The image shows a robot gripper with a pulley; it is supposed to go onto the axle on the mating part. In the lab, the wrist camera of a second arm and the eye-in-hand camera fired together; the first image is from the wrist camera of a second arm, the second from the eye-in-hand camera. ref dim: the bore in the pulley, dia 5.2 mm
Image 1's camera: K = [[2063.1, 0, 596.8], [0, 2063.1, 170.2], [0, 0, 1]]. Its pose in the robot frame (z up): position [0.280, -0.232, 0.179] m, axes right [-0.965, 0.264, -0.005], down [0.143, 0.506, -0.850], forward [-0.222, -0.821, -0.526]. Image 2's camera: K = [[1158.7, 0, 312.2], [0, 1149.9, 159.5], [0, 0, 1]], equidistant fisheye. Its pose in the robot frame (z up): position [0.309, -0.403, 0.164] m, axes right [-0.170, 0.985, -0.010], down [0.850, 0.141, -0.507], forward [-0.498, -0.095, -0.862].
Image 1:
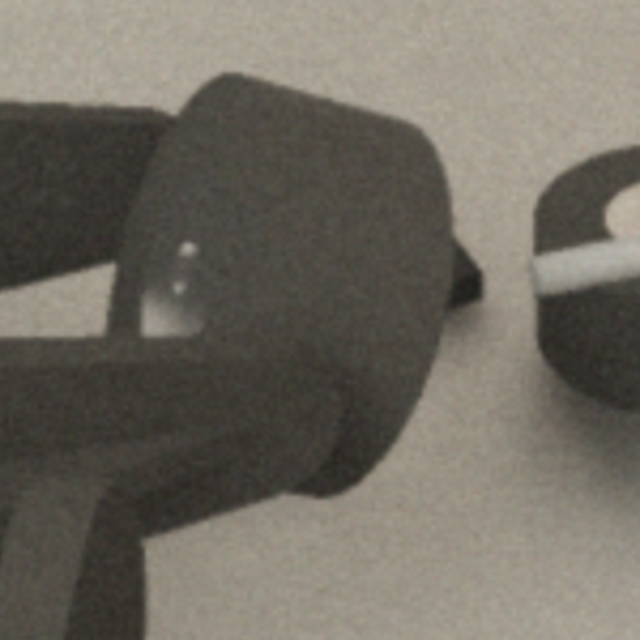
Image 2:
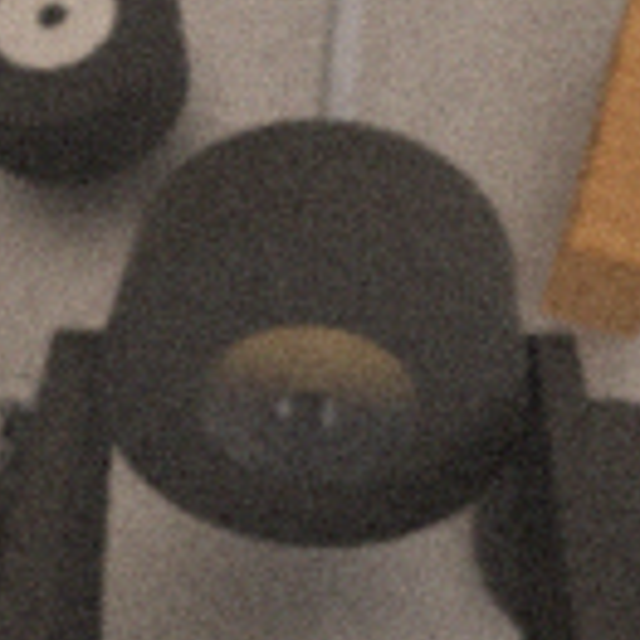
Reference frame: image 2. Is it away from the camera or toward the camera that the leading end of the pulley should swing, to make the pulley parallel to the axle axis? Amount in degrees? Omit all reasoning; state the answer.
toward, 28.4°
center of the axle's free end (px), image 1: [533, 277]
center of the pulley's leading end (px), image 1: [359, 307]
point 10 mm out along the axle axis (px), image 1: [445, 295]
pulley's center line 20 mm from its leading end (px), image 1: [184, 267]
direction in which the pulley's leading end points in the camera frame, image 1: [0.82, 0.24, 0.51]
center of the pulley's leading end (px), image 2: [322, 281]
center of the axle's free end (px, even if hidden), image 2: [333, 131]
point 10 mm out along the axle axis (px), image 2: [326, 207]
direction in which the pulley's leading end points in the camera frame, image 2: [0.07, -0.52, 0.85]
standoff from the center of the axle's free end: 19.7 mm
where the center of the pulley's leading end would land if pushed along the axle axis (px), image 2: [338, 127]
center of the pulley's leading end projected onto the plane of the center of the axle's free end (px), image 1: [535, 271]

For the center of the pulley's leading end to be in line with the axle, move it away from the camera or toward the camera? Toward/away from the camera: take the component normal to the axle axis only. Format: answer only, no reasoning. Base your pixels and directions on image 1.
away

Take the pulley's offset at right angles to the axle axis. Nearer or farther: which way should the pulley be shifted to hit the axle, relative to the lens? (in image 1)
Farther
